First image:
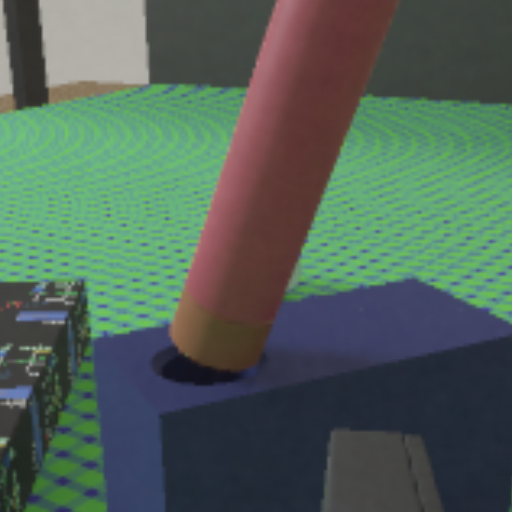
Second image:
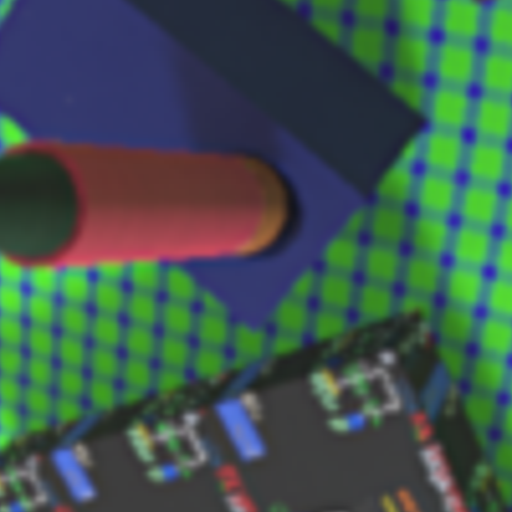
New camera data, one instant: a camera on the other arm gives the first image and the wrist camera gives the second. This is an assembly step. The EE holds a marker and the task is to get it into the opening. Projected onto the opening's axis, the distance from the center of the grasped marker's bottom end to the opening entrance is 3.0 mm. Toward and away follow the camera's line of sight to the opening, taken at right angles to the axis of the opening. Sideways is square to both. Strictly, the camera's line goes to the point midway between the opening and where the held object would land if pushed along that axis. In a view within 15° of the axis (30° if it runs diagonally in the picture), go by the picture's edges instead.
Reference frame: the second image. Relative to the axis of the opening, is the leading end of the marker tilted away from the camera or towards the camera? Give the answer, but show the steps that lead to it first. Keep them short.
Leading end at x=243, y=204
50 mm back along its center line: x=114, y=204
If it were straight, that would be at x=124, y=316
The difference has a component of 56.5 px towards the camera
At about 5.04 px/mm, that's 56.5 / 5.04 = 11.2 mm
Its back end leans asin(11.2 / 50) = 13° that way, so its leading end points away from the camera
So: Away
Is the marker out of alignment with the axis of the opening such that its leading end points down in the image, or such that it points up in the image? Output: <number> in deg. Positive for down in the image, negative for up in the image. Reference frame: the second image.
16
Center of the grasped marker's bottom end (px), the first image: x=213, y=347
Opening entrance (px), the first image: x=208, y=360
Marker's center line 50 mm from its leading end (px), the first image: x=301, y=100
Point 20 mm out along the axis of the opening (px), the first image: x=204, y=262
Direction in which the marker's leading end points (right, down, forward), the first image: [-0.29, 0.81, 0.50]
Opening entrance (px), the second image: x=249, y=205
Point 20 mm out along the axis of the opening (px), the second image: x=208, y=244
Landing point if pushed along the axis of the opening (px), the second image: x=248, y=199
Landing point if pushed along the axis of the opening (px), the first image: x=214, y=361
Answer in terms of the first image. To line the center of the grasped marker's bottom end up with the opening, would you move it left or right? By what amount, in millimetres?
Left, 1.1 mm
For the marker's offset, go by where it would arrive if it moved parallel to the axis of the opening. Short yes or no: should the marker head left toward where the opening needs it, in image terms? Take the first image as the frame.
Yes
